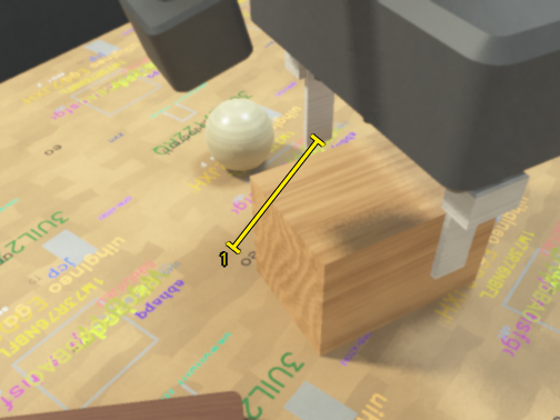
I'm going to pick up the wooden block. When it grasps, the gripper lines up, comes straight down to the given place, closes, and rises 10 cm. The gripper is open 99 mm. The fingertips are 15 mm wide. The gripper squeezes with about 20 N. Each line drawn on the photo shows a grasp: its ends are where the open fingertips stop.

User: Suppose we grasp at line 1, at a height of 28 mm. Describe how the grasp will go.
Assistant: It slips out as the fingers close.
